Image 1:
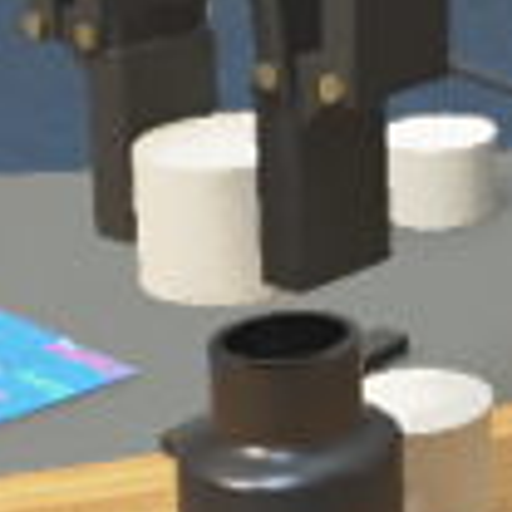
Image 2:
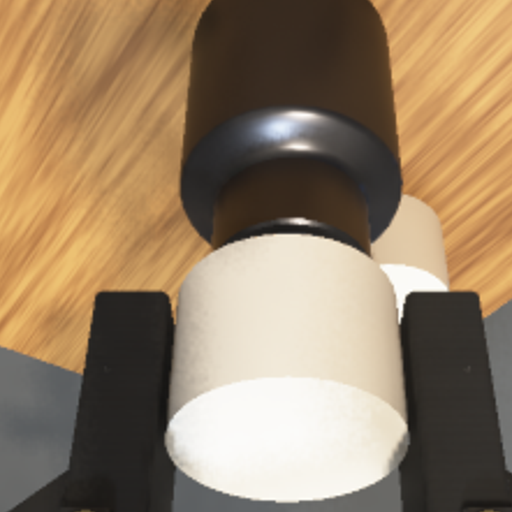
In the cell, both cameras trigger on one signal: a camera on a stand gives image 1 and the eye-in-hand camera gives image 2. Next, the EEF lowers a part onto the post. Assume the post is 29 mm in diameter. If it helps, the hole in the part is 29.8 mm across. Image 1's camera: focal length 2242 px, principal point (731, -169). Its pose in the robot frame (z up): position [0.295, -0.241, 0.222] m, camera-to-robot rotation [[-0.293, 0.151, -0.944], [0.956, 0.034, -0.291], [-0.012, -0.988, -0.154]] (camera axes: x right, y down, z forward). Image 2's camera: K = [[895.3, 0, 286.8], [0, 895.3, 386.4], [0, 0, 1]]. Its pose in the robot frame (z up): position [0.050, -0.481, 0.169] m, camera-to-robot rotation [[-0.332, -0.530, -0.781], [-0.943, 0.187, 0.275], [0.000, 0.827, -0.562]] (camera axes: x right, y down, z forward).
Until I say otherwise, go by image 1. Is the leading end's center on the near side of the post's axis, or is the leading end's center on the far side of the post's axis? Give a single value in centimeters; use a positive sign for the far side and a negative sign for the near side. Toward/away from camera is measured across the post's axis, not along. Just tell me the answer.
-0.79
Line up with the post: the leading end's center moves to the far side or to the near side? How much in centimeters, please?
far side, 0.79 cm
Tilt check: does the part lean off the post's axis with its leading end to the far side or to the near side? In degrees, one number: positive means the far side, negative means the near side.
-0.1
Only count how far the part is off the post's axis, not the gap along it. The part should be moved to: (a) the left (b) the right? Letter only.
b
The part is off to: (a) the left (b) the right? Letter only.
a
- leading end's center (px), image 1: (237, 272)
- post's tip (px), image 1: (285, 336)
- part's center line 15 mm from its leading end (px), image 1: (234, 193)
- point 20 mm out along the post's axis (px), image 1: (280, 234)
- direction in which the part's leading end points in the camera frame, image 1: [0.01, 0.99, 0.15]
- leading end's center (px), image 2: (287, 309)
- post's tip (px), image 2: (291, 279)
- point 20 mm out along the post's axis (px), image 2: (291, 370)
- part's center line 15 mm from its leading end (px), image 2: (287, 387)
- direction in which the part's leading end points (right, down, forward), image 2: [0.00, -0.83, 0.56]
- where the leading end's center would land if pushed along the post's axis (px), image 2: (287, 234)
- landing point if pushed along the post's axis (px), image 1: (241, 355)
